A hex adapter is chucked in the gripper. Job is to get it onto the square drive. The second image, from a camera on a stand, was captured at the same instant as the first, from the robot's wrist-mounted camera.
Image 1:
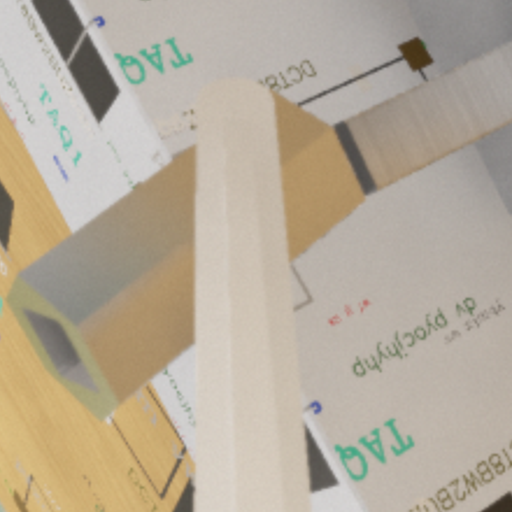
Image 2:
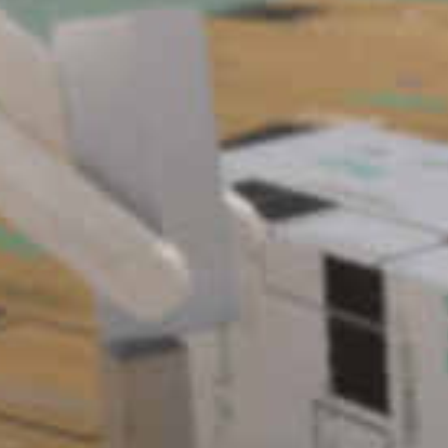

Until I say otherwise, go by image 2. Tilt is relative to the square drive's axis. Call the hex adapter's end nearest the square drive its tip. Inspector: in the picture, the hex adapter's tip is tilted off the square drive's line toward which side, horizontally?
Right

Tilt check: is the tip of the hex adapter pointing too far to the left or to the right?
right

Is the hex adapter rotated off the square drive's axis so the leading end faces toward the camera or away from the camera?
toward

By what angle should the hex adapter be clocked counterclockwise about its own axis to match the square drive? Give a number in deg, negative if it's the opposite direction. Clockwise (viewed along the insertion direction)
18

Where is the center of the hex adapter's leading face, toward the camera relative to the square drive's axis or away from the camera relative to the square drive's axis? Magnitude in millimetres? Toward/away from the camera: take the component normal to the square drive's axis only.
toward, 1 mm

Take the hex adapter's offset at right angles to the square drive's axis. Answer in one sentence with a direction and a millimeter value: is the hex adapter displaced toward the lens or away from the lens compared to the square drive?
It is displaced 1 mm toward the lens.
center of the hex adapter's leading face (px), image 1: (305, 157)
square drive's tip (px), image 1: (342, 163)
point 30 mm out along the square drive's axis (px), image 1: (139, 263)
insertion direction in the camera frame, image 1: [0.82, -0.35, 0.46]
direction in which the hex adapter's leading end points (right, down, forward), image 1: [0.73, -0.51, 0.45]
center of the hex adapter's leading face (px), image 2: (168, 325)
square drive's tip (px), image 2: (141, 344)
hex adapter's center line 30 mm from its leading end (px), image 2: (134, 90)
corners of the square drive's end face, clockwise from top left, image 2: (92, 342), (160, 327), (190, 347), (120, 362)
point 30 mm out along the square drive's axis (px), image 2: (121, 115)
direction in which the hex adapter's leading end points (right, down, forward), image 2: [0.13, 0.98, 0.12]
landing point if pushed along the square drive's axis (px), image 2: (170, 345)
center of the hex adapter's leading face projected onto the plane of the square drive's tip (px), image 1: (321, 149)
